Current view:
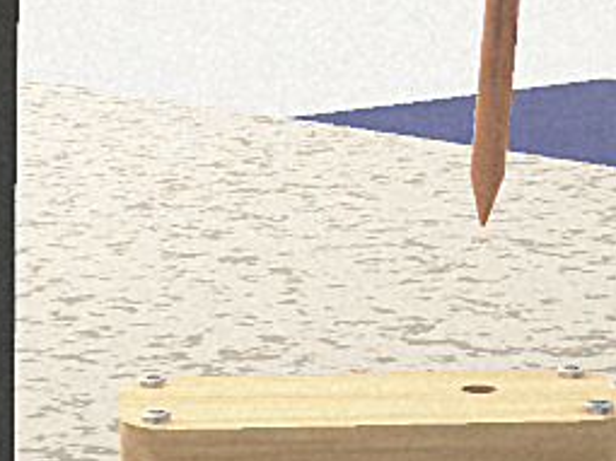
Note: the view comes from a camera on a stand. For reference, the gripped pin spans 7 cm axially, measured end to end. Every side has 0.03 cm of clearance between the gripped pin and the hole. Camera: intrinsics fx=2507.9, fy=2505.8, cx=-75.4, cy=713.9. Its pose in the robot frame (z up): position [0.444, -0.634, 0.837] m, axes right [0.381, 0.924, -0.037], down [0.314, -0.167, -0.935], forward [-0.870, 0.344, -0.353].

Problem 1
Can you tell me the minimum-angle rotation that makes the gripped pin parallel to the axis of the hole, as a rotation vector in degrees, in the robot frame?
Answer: [3, -1, 0]
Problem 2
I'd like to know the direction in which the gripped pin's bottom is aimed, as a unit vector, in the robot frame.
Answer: [-0.02, -0.04, -1.00]
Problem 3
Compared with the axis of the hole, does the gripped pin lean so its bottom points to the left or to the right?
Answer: left
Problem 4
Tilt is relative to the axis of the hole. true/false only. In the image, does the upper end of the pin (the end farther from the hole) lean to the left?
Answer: false
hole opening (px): (479, 389)
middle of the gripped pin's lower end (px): (482, 225)
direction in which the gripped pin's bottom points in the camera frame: [-0.01, 0.94, 0.35]
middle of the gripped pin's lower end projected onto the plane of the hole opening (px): (476, 387)
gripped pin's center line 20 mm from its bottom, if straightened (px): (488, 92)
